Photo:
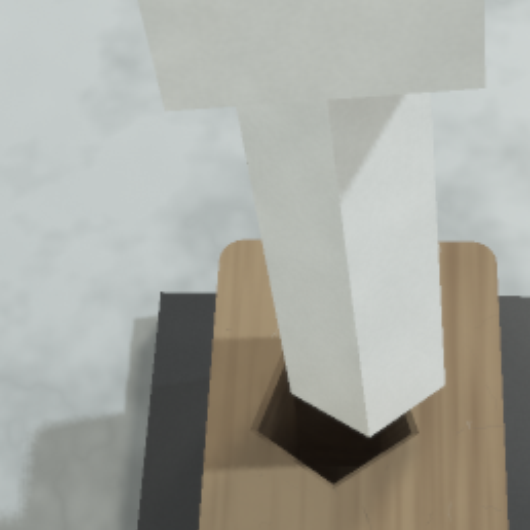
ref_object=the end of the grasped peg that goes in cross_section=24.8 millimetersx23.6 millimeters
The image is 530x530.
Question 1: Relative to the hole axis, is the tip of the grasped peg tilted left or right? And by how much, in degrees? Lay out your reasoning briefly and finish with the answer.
Tip at [367, 370]
50 mm back along its center line: [343, 168]
If it were straight, that would be at [366, 199]
The difference has a component of 22.9 px left
At about 7.32 px/mm, that's 22.9 / 7.32 = 3.1 mm
Its rear end leans asin(3.1 / 50) = 4° that way, so its tip points right
Answer: Right, 4 degrees

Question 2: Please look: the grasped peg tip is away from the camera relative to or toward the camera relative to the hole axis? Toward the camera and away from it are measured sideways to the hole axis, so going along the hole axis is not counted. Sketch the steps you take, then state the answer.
Tip at [367, 370], hole at [334, 406]
Gap along the axis ≈ 6.0 mm
Pushed straight in, it lands at [367, 386]
Its miss has a component of 19.5 px away from the camera
Scale that way ≈ 5.42 px/mm
Offset = 19.5 / 5.42 = 3.6 mm
Answer: Away

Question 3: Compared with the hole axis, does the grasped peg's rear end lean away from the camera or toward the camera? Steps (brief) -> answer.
If it were straight, the grasped peg would be seen about 27° from end-on
It's seen about 34° from end-on
Its rear end leans 34 - 27 = 7° away from the camera, so its tip points toward the camera
Answer: Away

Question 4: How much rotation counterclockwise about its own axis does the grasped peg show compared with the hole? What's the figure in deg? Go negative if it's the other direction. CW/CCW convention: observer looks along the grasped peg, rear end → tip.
2

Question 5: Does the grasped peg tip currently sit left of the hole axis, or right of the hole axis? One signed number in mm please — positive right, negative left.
5.5

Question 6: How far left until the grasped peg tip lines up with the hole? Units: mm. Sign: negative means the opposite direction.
5.5

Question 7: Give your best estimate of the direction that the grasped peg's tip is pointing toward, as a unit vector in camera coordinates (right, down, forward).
[0.12, 0.63, 0.77]

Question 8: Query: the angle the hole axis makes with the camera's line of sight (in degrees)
26 degrees

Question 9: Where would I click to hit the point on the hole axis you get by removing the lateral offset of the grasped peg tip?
[334, 390]
